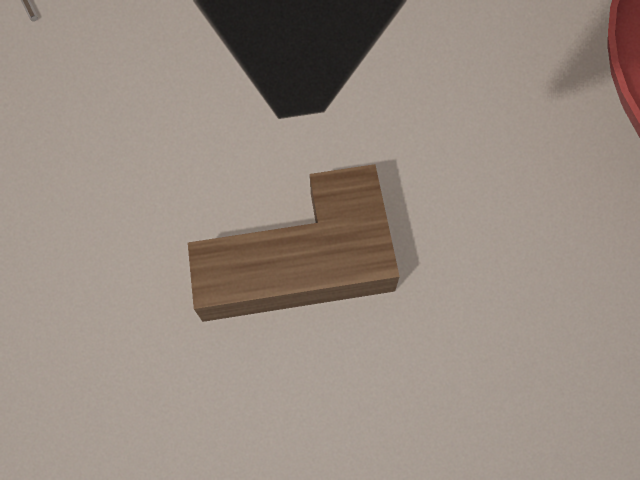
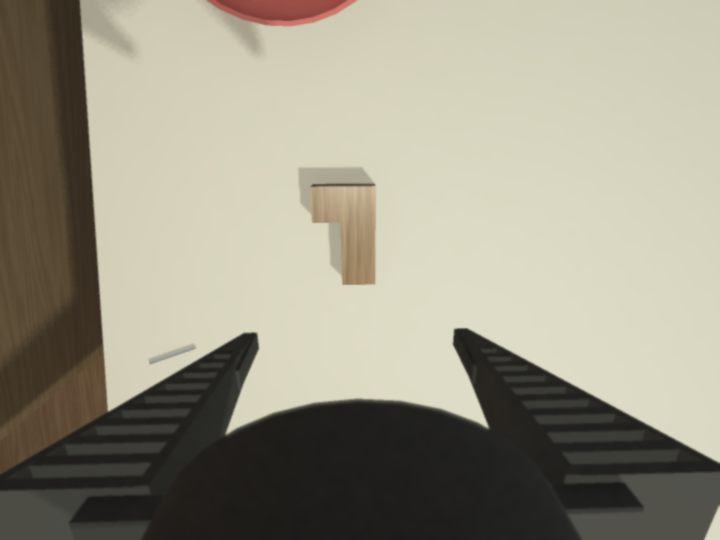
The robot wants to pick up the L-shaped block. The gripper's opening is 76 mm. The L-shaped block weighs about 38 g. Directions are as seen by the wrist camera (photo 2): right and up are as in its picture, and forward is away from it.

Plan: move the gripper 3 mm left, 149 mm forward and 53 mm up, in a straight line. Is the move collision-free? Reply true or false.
true

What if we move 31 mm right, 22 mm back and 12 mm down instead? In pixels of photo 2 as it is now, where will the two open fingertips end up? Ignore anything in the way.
(335, 389) and (563, 384)

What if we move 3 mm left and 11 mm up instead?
(251, 313) and (445, 309)

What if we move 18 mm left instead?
(211, 340) and (406, 336)

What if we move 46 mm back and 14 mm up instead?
(209, 322) and (497, 316)
